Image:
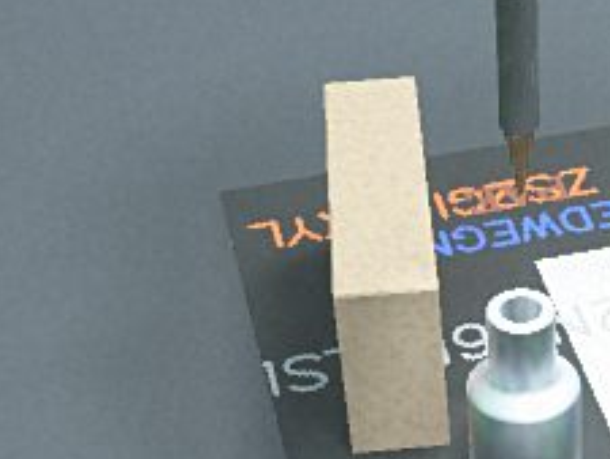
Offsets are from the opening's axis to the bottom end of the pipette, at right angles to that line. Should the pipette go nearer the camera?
Yes
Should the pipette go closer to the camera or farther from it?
Closer
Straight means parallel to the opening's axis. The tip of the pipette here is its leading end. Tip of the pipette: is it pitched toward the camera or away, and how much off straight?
Away, 4°
